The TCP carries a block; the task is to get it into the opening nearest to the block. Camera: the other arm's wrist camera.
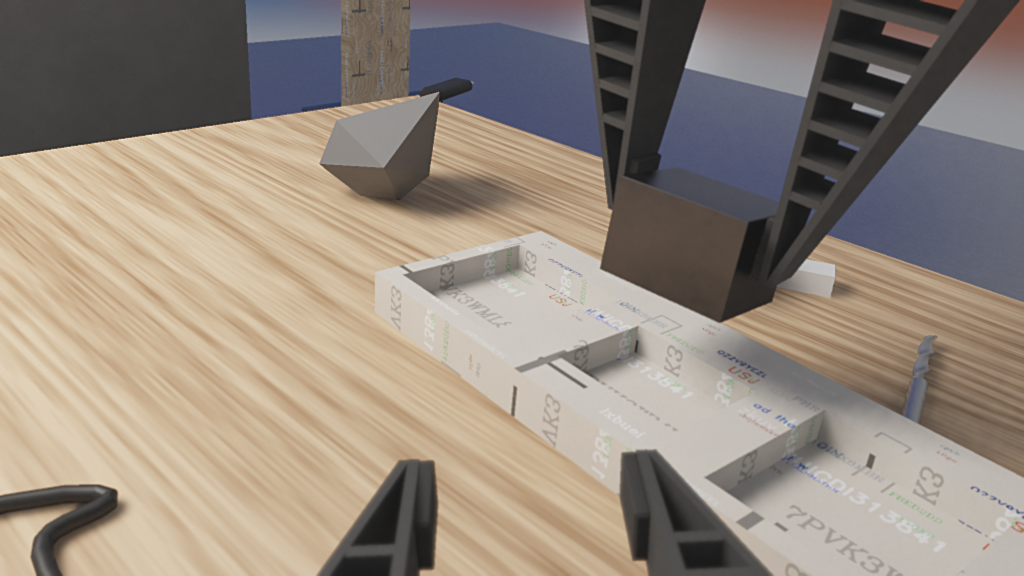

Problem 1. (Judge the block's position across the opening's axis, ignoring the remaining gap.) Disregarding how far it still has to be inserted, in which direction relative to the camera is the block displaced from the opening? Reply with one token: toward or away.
away

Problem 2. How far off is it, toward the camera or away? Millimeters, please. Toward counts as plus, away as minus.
-5 mm

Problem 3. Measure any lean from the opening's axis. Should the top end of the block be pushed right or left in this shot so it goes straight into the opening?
Left.

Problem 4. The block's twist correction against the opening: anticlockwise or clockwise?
The twist correction is clockwise.

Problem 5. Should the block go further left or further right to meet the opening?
left

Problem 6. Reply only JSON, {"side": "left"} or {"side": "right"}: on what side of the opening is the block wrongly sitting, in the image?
{"side": "right"}

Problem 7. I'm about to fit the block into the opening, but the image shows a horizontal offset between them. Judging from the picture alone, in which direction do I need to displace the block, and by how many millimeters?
Left, 4 mm.

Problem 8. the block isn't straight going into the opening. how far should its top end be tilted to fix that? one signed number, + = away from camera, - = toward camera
-5°

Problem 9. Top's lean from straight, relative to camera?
5° away from the camera.

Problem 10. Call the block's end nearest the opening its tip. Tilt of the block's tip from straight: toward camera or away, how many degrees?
Toward, 5°
